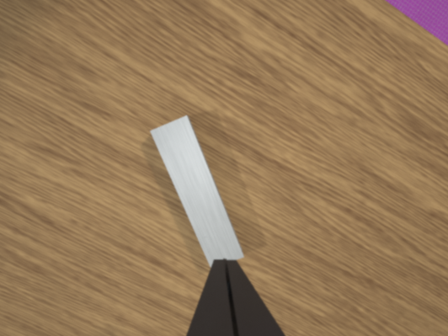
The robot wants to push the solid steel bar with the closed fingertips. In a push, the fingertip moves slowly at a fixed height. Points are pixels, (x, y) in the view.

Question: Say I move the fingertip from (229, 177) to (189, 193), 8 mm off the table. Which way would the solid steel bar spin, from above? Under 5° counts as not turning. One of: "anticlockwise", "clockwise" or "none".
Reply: anticlockwise
